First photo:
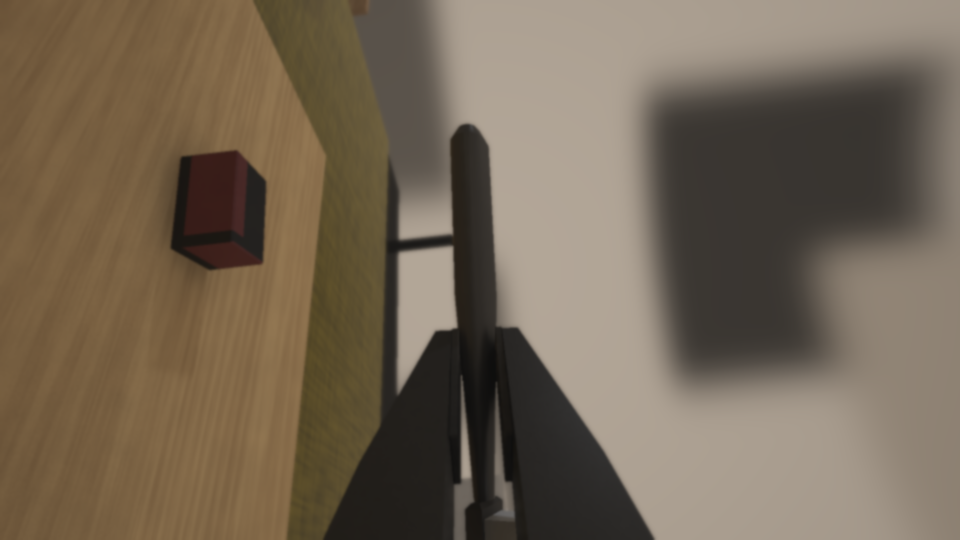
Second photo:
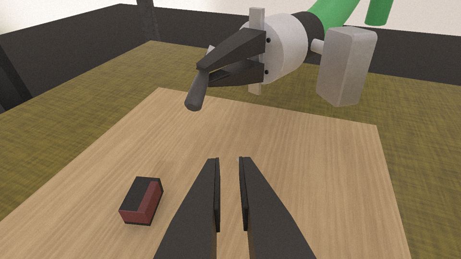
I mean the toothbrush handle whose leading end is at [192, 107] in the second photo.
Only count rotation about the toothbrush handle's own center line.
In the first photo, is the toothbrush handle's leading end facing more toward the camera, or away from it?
away
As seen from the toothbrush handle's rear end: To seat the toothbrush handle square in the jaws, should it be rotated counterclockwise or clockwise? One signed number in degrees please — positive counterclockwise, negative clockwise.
-26
